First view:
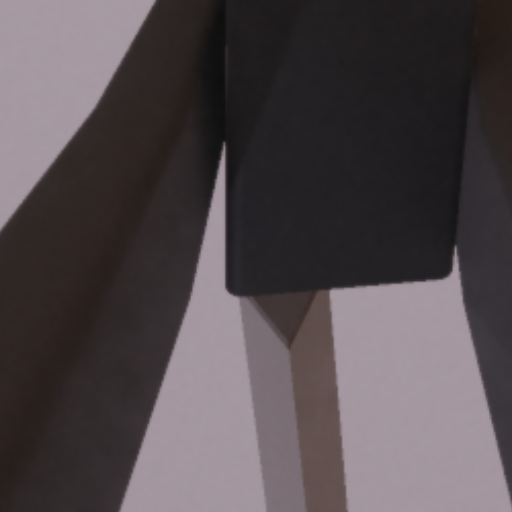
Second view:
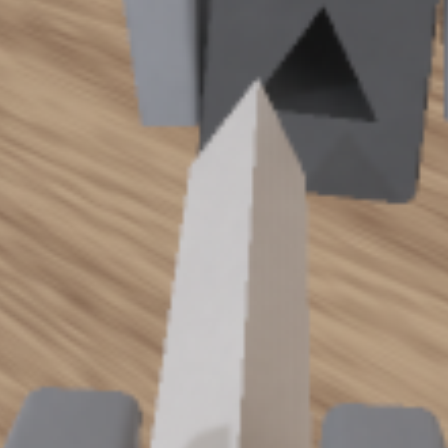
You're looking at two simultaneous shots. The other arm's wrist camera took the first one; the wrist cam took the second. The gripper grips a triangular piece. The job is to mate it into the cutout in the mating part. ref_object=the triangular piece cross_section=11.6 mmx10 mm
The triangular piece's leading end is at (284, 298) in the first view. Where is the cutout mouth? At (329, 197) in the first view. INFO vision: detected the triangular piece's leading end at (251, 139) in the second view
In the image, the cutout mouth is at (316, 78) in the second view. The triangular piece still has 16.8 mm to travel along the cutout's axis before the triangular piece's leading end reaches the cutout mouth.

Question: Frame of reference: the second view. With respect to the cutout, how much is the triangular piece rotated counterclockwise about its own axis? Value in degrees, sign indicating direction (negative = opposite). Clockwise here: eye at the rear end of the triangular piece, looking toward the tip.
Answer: -1

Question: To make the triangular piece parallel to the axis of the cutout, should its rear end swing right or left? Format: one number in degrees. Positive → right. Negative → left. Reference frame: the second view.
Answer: -6

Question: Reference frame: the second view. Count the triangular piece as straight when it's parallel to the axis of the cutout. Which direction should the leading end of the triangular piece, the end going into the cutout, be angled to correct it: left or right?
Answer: right

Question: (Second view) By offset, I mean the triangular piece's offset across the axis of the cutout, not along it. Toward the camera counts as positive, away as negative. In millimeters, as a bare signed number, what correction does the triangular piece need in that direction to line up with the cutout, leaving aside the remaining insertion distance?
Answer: 2.9

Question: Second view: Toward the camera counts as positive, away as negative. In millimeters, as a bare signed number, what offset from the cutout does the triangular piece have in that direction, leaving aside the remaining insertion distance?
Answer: -2.9

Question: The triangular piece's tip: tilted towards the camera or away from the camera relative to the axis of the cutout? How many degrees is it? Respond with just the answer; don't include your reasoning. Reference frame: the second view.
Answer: Towards, 1°

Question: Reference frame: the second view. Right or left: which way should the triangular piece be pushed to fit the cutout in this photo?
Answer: It should be pushed to the right.

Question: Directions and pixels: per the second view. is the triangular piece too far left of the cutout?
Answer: yes
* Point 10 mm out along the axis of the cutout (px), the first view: (326, 264)
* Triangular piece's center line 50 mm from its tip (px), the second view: (237, 386)
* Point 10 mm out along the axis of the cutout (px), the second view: (307, 106)
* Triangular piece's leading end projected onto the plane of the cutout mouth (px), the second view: (270, 90)
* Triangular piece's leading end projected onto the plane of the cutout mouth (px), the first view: (287, 188)

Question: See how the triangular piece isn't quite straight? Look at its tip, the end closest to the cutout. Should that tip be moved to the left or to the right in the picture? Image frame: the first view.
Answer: Right

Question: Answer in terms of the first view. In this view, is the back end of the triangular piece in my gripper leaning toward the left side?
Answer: No
